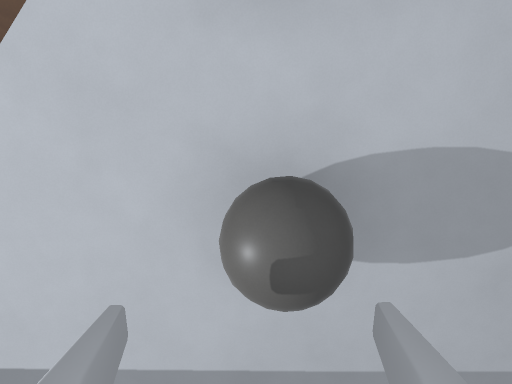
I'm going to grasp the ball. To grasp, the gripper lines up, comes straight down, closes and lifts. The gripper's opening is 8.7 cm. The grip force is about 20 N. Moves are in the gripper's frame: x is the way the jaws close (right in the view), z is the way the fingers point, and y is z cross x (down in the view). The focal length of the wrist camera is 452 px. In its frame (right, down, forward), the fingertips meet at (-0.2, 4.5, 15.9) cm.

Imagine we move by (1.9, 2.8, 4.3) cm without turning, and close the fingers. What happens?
A finger catches its edge, and pushes it aside.

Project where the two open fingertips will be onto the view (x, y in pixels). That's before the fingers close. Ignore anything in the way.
(198, 313) and (385, 311)

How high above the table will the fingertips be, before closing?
3.9 cm

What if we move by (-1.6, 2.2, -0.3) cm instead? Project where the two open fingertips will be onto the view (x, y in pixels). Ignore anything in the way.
(85, 376) and (326, 373)

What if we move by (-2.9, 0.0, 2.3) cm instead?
(68, 285) and (287, 283)

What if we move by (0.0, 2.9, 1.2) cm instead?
(141, 363) and (359, 360)
